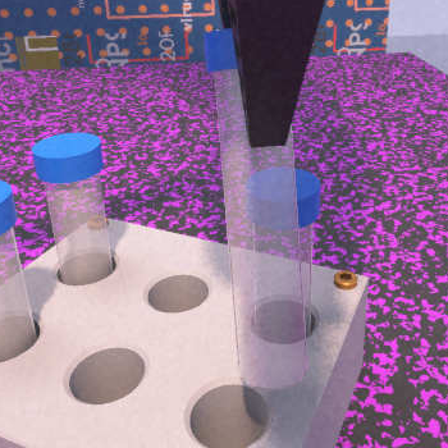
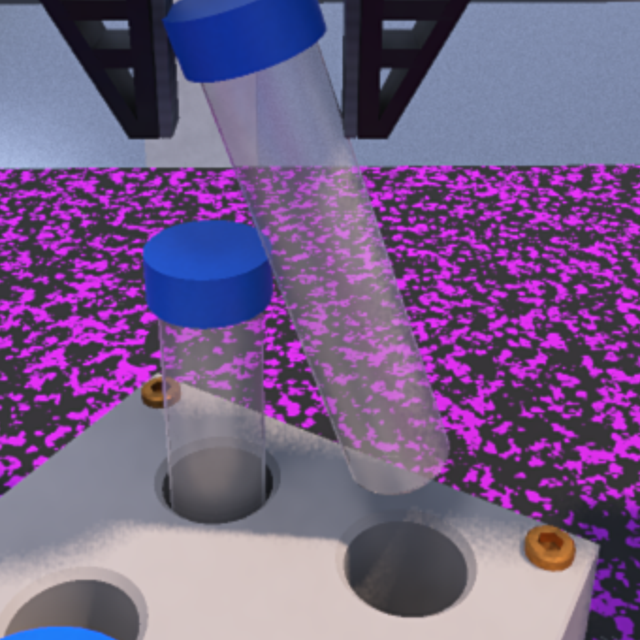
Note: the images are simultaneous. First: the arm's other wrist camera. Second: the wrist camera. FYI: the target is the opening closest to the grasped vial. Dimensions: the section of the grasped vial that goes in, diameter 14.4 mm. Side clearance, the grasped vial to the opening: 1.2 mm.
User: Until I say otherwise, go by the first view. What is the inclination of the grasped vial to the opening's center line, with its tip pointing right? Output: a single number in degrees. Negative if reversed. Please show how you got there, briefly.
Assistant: Tip at (273, 373)
30 mm back along its center line: (263, 231)
If it were straight, that would be at (272, 251)
The difference has a component of 7.3 px left
At about 5.16 px/mm, that's 7.3 / 5.16 = 1.4 mm
Its tail end leans asin(1.4 / 30) = 3° that way, so its tip points right
So: 3

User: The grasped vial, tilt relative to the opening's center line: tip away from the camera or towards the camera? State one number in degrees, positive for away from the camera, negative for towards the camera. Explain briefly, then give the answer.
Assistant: If it were straight, the grasped vial would be seen about 44° from end-on
It's seen about 62° from end-on
Its tail end leans 62 - 44 = 18° away from the camera, so its tip points towards the camera
So: -18

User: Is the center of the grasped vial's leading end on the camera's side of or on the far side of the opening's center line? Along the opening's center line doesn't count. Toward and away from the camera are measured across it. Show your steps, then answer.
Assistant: The first view: tip at (273, 373), opening at (229, 411)
The second view: tip at (400, 460), opening at (405, 560)
Let g be the gap along the axis, d the offset away from the first view's camera, and s the offset to the right in the first view
s ≈ 9.4 mm
In the first view it looks 6.3 mm out along the axis: 0.66 g + 0.75 d - 0.04 s = 6.3
In the second view it looks -1.5 mm across the axis (right is positive): -1.0 d - 0.05 s = -1.5
Solving: g = 8.9 mm, d = 1.0 mm
So: far side
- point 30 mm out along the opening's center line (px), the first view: (223, 296)
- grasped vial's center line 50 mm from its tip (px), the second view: (289, 147)
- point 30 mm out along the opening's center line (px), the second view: (416, 374)
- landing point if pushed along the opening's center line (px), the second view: (398, 509)
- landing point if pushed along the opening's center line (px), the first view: (273, 405)

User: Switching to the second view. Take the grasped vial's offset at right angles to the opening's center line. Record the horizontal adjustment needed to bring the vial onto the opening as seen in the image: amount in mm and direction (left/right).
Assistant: 1.4 mm right

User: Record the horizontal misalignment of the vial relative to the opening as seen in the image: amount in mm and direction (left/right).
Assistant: 1.4 mm left

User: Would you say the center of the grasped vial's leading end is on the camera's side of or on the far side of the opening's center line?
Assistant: far side
